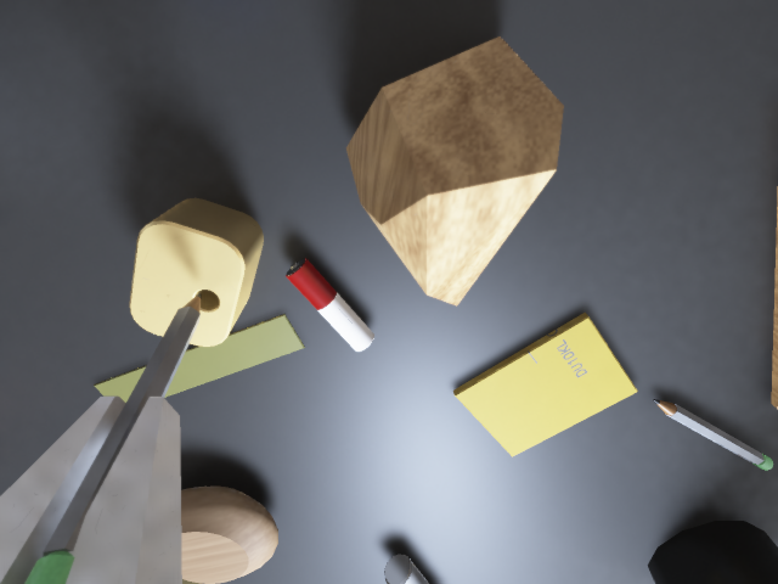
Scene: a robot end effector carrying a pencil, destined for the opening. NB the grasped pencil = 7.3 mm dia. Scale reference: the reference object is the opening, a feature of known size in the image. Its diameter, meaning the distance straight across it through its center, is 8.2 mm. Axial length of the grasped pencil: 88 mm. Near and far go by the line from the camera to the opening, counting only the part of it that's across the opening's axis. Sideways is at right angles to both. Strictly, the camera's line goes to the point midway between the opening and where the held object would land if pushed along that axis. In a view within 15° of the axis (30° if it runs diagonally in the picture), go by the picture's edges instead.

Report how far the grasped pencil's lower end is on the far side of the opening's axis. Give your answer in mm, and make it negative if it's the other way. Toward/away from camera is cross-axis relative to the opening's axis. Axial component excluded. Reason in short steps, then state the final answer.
Leading end at x=199, y=294, opening at x=206, y=300
Gap along the axis ≈ 2.7 mm
Pushed straight in, it lands at x=202, y=290
Its miss has a component of 7.1 px closer to the camera
Scale that way ≈ 2.5 px/mm
Offset = 7.1 / 2.5 = 2.8 mm
So: -2.8

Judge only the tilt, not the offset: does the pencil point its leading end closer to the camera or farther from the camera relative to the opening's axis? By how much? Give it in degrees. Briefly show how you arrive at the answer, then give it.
Leading end at x=199, y=294
50 mm back along its center line: x=136, y=418
If it were straight, that would be at x=113, y=403
The difference has a component of 4.9 px farther from the camera
At about 3.28 px/mm, that's 4.9 / 3.28 = 1.5 mm
Its rear end leans asin(1.5 / 50) = 2° that way, so its leading end points closer to the camera
So: closer, 2 deg

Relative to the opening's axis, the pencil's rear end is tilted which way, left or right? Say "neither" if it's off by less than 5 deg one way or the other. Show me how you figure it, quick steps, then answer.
Leading end at x=199, y=294
50 mm back along its center line: x=136, y=418
If it were straight, that would be at x=113, y=403
The difference has a component of 28.1 px right
At about 4.77 px/mm, that's 28.1 / 4.77 = 5.9 mm
Its rear end leans asin(5.9 / 50) = 7° that way, so its leading end points left
So: right

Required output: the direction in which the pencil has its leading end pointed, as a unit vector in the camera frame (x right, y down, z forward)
[-0.10, -0.53, 0.84]

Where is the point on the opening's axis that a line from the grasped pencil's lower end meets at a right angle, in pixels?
x=203, y=304
